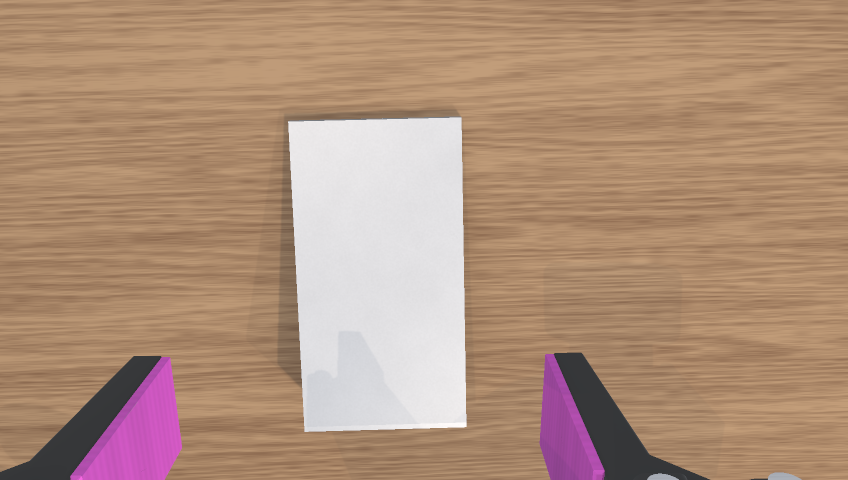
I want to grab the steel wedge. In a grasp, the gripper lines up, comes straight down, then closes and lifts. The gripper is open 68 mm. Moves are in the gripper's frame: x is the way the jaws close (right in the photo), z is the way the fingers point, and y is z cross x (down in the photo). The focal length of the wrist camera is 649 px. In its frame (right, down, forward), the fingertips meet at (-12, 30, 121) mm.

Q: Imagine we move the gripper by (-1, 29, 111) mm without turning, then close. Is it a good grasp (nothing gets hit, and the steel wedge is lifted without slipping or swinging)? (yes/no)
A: yes

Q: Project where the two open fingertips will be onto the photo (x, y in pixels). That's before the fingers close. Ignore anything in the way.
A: (290, 304) and (477, 303)

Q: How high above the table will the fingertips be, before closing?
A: 7 mm

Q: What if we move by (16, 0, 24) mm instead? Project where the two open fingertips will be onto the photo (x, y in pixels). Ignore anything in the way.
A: (288, 342) and (593, 340)
